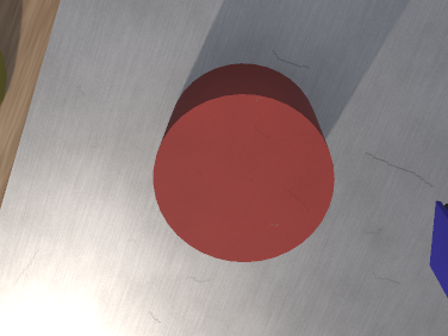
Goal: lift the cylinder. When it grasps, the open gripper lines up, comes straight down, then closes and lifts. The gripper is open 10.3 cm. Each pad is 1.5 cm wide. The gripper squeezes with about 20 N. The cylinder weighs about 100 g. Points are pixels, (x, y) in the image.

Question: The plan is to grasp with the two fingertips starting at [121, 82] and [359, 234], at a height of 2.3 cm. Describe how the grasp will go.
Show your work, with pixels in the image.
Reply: Way in: clear.
The fingers overlap it by 1.8 cm from their tips.
Width at the pads: 5.8 cm
Once gripped, the pads press on it head-on.
Weight: about 100 g
Center of mass: [243, 156], 0.0 cm horizontally from the middle of where it's gripped
The pads can hold that.
Answer: It's held firmly, and lifts cleanly.
